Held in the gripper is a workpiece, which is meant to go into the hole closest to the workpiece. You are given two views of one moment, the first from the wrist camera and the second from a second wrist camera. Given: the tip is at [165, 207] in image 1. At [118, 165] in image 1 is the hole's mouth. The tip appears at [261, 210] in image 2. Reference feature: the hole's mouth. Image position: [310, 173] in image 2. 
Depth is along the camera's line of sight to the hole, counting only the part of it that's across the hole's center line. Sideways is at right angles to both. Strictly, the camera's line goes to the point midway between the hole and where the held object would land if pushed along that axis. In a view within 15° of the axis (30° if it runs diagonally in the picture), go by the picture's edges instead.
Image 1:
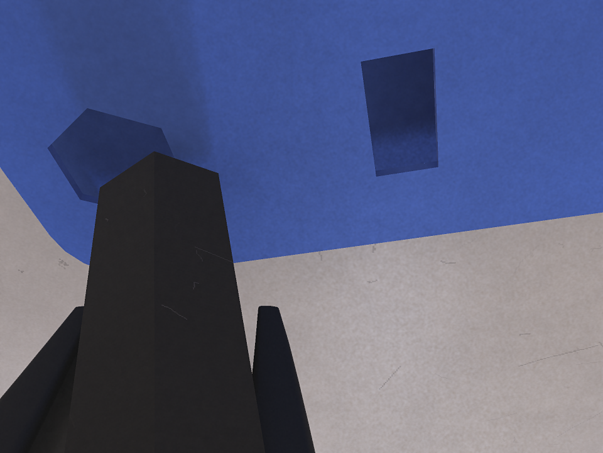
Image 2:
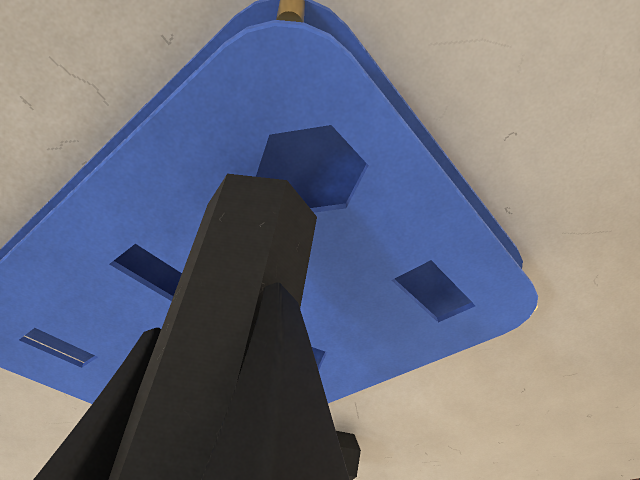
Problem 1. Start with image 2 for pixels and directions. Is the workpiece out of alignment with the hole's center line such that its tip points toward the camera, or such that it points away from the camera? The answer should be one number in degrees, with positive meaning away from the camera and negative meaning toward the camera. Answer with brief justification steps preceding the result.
If it were straight, the workpiece would be seen about 41° from end-on
It's seen about 53° from end-on
Its tail end leans 53 - 41 = 12° away from the camera, so its tip points toward the camera
Answer: -12

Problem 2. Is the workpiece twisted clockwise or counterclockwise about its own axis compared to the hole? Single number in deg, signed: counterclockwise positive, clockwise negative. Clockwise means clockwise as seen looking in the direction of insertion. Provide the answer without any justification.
-11

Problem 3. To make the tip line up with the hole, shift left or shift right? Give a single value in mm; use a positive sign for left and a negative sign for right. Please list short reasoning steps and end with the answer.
Tip at [261, 210], hole at [310, 173]
Gap along the axis ≈ 9.1 mm
Pushed straight in, it lands at [265, 184]
Its miss has a component of 43.8 px left
Scale that way ≈ 4.51 px/mm
Offset = 43.8 / 4.51 = 9.7 mm
Answer: -9.7

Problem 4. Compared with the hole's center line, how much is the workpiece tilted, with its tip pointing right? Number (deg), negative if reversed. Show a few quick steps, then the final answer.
Tip at [261, 210]
50 mm back along its center line: [189, 470]
If it were straight, that would be at [227, 455]
The difference has a component of 42.9 px left
At about 7.27 px/mm, that's 42.9 / 7.27 = 5.9 mm
Its tail end leans asin(5.9 / 50) = 7° that way, so its tip points right
Answer: 7

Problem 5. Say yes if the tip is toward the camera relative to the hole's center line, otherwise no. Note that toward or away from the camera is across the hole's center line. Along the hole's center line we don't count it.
no
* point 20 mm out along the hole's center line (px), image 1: [88, 240]
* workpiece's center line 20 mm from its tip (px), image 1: [167, 283]
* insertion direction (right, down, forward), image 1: [0.00, -0.69, 0.72]
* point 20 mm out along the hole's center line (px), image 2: [308, 236]
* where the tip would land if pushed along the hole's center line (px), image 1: [174, 175]
